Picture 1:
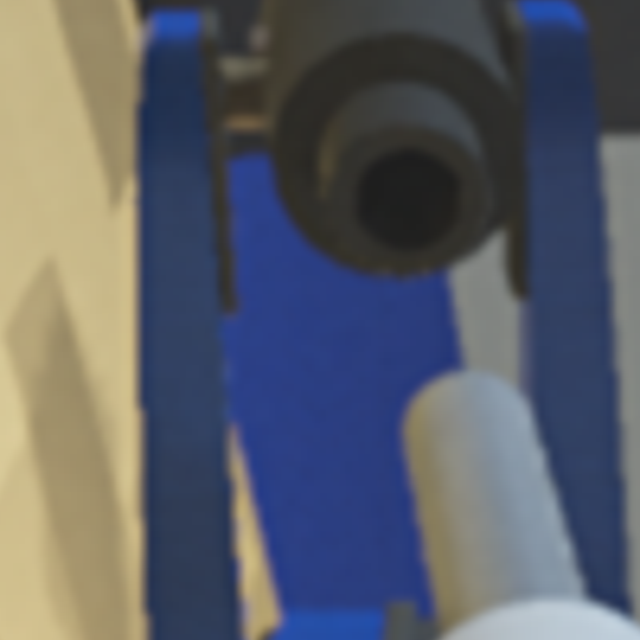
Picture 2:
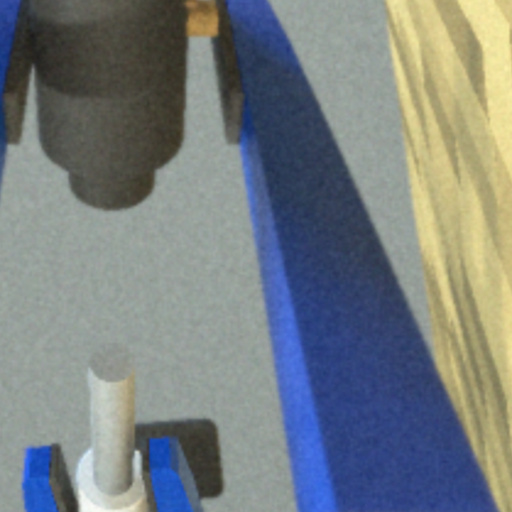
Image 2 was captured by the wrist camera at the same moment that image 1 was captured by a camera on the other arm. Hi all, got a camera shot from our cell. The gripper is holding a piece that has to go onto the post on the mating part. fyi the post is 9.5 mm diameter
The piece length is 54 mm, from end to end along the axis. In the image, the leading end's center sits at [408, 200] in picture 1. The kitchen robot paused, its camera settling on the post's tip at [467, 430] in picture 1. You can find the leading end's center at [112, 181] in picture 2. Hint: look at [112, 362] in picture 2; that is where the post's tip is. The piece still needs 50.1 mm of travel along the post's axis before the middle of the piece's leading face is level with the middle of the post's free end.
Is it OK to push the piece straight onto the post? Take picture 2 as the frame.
Yes. It's lined up and straight, so guide it straight on.
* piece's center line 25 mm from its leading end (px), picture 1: [389, 115]
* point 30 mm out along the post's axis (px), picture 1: [431, 280]
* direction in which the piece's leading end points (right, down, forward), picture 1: [0.13, 0.50, -0.85]
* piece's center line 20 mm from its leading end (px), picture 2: [110, 90]
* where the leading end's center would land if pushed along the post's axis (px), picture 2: [113, 362]
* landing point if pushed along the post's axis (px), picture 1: [463, 431]
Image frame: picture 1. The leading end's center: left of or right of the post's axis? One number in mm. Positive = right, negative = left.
0
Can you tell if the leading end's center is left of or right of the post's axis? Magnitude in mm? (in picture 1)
0 mm
